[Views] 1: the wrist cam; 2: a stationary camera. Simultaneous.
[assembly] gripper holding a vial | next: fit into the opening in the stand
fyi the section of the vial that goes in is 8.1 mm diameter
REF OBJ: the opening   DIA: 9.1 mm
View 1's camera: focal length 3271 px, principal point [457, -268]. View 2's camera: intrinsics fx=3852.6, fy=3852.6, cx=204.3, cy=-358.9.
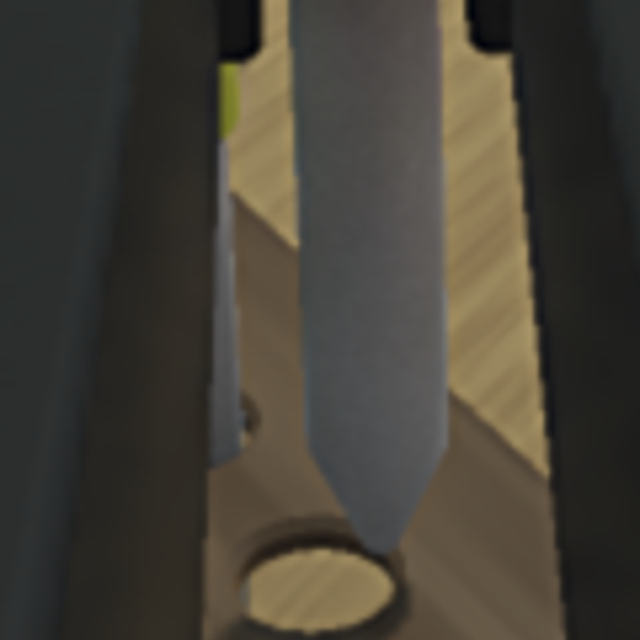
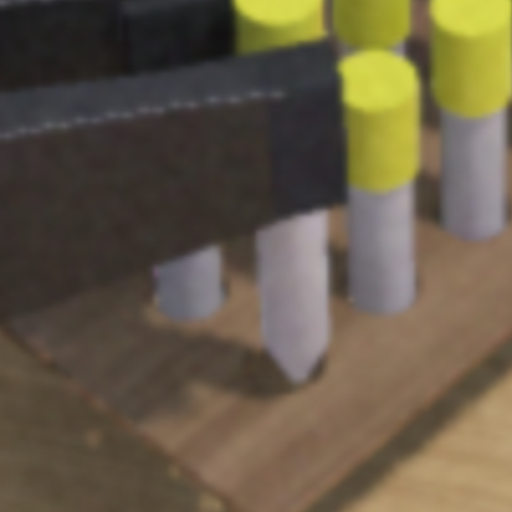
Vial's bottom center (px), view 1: [380, 542]
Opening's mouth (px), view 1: [314, 571]
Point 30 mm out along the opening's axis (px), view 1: [296, 113]
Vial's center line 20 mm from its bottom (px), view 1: [371, 243]
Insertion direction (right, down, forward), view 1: [0.02, 0.92, 0.40]
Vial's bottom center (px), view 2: [298, 375]
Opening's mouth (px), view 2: [286, 361]
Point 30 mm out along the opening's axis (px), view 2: [276, 190]
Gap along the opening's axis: 1.4 mm
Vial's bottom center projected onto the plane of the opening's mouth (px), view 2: [298, 383]
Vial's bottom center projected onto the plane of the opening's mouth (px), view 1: [381, 563]

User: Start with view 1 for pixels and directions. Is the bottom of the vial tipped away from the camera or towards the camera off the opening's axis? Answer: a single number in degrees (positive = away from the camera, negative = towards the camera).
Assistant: 0.0

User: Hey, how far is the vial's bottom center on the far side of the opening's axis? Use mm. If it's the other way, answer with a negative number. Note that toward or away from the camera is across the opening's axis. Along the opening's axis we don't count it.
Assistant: 0.5

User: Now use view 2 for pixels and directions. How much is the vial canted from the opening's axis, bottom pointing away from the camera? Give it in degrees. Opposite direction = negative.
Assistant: 0.0

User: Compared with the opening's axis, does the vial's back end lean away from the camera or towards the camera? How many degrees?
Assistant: 0.0°
